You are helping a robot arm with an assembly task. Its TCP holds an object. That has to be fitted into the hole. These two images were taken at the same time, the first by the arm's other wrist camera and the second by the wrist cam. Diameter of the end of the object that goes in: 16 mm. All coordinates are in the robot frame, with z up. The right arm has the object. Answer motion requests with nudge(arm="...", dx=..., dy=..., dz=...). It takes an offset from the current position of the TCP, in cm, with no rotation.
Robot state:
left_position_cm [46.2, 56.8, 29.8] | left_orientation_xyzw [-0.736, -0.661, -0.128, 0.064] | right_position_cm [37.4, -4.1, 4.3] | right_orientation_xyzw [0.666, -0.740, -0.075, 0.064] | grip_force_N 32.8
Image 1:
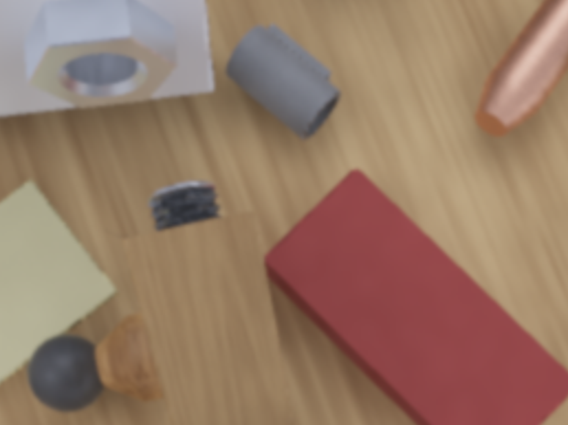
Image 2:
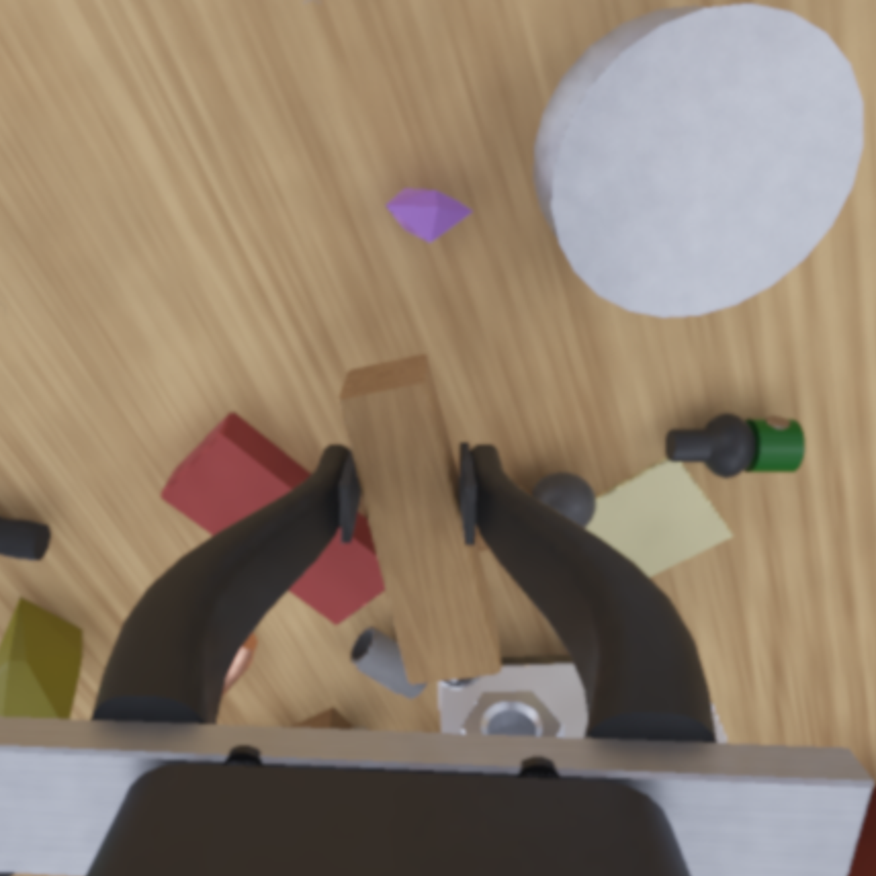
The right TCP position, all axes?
[37.4, -4.1, 4.3]
